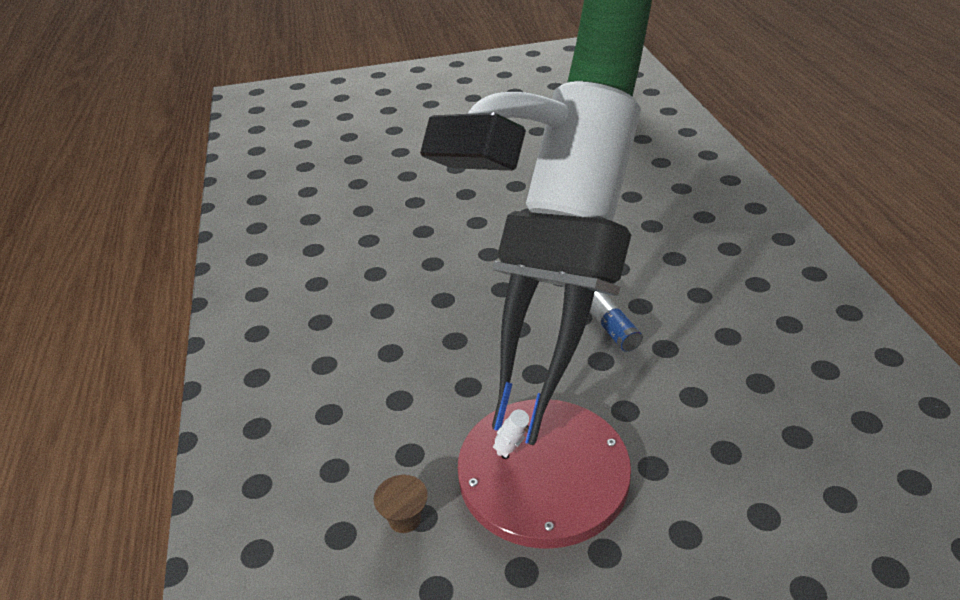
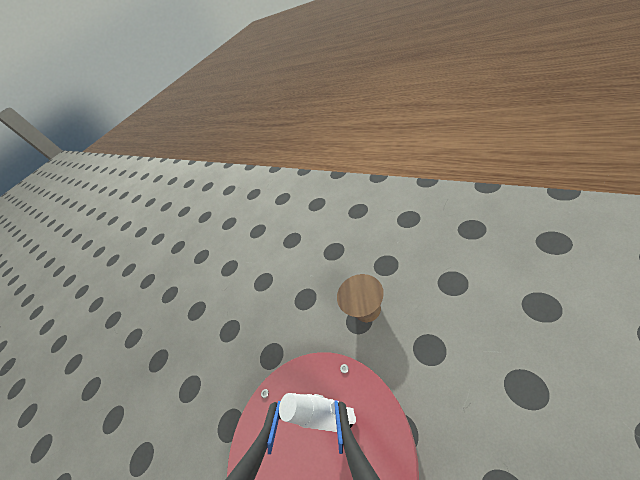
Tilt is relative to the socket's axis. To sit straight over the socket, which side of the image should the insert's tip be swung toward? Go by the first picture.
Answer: Right
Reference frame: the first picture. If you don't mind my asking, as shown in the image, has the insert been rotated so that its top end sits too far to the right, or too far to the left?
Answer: Its top end sits 15° too far to the right.
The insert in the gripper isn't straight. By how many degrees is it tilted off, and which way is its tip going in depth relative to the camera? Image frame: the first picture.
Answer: 15°, tip away from the camera
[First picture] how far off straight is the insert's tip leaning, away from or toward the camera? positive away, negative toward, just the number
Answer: +15°
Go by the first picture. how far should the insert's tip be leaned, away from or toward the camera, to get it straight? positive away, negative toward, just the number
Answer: -15°
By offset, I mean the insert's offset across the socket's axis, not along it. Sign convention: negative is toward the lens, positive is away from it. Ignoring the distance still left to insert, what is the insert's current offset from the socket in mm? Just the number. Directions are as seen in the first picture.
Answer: 1.3
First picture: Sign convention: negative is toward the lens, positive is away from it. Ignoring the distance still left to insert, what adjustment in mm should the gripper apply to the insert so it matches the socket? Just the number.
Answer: -1.3
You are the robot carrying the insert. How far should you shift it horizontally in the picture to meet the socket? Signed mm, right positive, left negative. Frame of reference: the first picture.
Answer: +3.2 mm
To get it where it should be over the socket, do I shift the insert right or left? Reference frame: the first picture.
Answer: right
